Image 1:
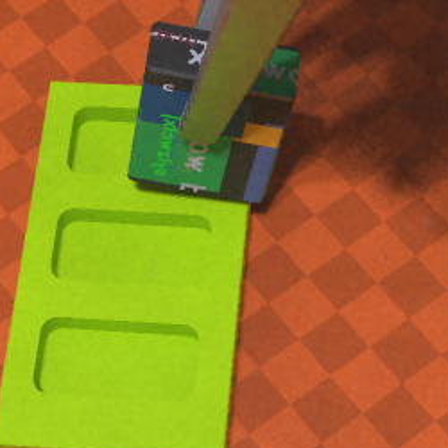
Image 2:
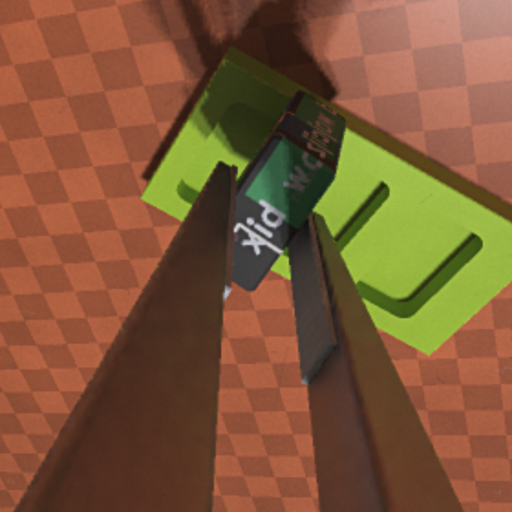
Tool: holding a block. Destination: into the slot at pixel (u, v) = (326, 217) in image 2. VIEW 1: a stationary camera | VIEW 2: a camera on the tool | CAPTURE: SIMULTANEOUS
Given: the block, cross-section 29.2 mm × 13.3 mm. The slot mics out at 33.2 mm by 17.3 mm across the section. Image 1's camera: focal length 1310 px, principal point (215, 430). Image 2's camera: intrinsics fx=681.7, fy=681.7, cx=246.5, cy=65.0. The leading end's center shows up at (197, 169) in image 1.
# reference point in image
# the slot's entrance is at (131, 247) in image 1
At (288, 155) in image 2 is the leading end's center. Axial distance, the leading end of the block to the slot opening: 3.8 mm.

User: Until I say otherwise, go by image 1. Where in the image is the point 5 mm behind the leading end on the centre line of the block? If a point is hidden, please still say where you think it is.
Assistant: (201, 154)
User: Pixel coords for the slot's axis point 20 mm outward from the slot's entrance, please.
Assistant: (119, 198)
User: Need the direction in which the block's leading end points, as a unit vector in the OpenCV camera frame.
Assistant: [-0.17, 0.47, 0.86]
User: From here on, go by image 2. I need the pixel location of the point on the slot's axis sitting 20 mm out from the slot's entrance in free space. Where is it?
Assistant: (320, 276)
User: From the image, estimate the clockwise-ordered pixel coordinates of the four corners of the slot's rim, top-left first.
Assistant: (332, 152), (395, 189), (320, 275), (261, 243)
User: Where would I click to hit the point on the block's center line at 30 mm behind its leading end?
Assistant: (265, 209)
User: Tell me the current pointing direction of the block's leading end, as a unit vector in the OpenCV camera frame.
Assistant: [0.20, -0.20, 0.96]
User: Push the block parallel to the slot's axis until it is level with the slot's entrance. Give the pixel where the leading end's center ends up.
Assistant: (290, 145)
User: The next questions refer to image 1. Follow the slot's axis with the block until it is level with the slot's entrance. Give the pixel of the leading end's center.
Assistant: (198, 179)
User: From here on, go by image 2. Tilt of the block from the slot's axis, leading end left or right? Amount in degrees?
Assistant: Right, 3°
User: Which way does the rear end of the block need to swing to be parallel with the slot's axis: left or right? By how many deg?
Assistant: Right, 3°
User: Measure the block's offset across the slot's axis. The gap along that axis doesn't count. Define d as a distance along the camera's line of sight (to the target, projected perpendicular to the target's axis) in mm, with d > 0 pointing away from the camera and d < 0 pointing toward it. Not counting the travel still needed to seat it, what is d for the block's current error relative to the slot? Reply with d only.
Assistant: -19
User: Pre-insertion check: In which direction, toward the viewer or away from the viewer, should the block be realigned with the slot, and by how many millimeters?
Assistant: Away from the viewer, 19 mm
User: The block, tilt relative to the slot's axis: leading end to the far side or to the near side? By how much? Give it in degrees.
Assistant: Far side, 15°
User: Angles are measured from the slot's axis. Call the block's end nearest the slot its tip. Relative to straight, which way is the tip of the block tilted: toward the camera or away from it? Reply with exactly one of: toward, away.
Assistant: away
